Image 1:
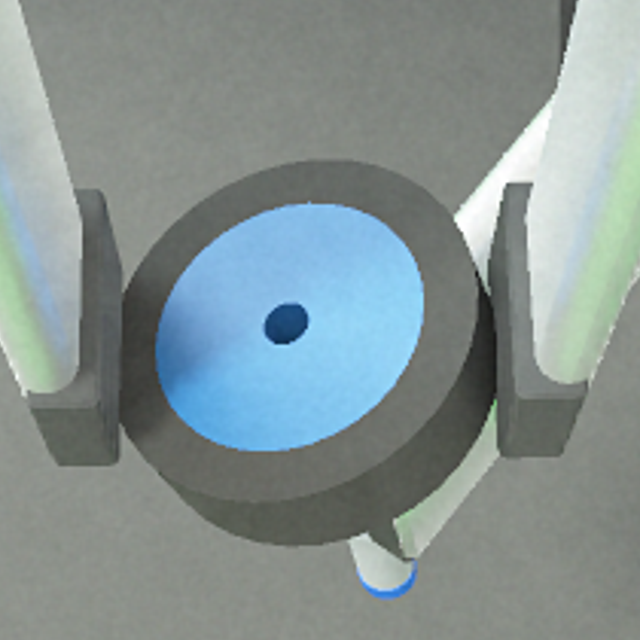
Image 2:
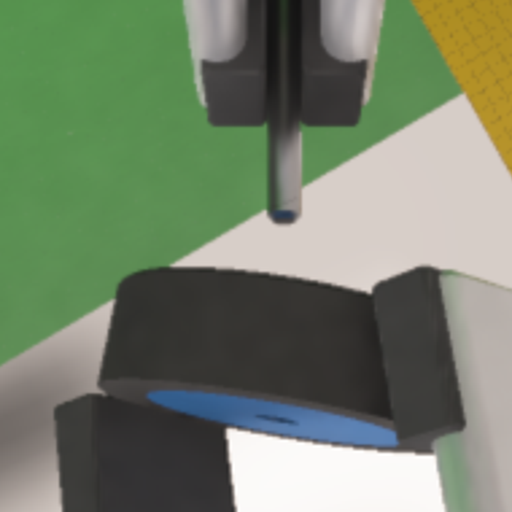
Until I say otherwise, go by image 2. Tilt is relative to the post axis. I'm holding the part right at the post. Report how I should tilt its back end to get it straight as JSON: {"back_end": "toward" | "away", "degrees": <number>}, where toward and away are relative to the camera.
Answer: {"back_end": "toward", "degrees": 4}
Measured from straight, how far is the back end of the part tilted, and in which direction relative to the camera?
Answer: 4°, away from the camera
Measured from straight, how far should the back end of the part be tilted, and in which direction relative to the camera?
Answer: 4°, toward the camera
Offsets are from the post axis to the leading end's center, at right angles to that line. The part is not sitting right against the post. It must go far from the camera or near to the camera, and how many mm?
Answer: Near to the camera, by 2.7 mm.
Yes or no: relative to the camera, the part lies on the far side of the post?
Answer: Yes
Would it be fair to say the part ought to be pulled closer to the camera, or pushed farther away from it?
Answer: pulled
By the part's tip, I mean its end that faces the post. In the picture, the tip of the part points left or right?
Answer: right
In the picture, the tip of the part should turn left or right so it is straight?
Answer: left
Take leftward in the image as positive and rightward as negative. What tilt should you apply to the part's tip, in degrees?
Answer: 10°
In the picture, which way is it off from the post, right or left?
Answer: right
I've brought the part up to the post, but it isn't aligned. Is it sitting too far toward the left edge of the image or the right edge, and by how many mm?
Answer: The right edge, 1.4 mm
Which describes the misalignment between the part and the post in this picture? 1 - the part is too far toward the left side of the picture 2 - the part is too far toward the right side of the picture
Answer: 2
